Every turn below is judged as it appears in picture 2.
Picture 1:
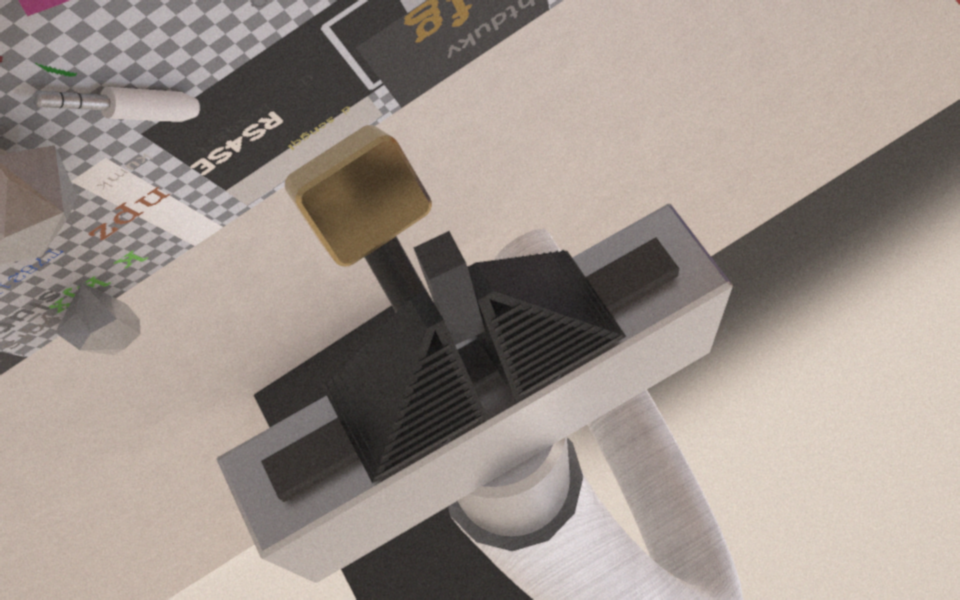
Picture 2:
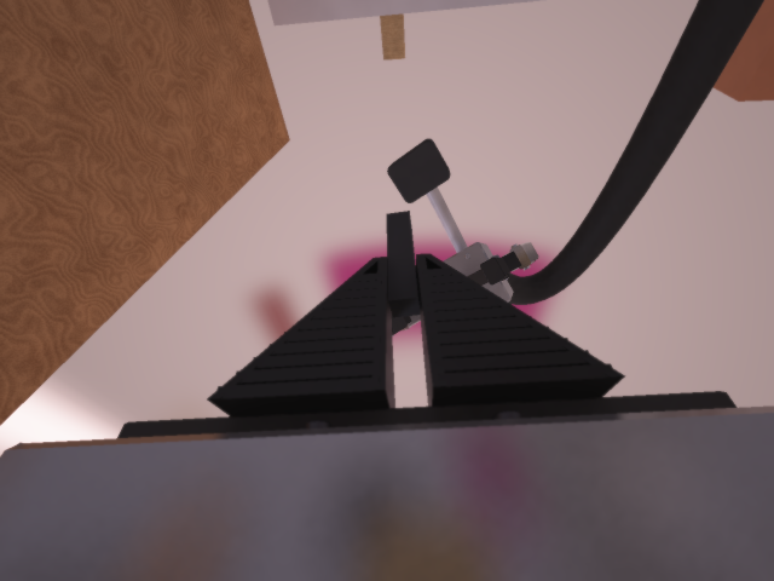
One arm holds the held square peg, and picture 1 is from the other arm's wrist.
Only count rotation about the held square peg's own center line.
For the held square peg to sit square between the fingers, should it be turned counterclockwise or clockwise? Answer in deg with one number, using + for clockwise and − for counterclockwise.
+4.0
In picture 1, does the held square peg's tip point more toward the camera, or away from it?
toward
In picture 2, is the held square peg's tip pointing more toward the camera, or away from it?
away
